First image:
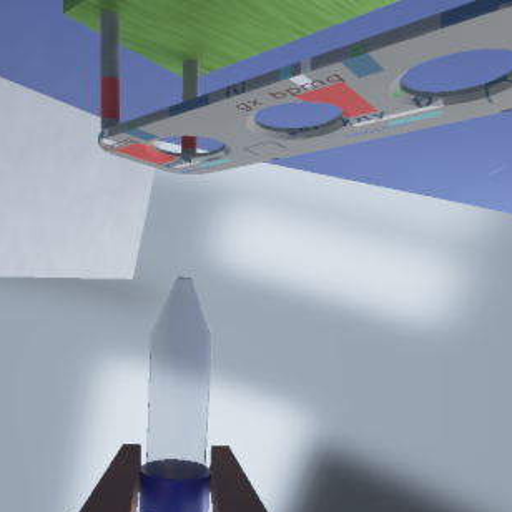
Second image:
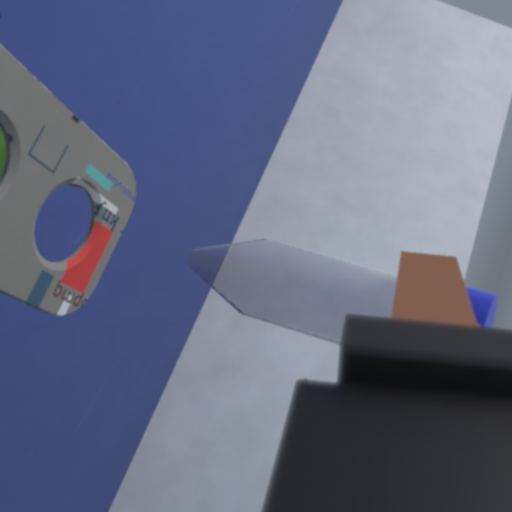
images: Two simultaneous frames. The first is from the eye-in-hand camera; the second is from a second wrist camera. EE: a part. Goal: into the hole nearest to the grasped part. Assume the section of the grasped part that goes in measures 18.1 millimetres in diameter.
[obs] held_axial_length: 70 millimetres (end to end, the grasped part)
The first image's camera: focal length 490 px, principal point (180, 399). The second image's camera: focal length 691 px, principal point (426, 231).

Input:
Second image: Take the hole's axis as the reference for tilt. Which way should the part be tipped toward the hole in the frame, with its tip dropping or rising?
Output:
dropping
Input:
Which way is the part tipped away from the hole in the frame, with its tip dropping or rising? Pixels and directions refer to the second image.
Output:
rising
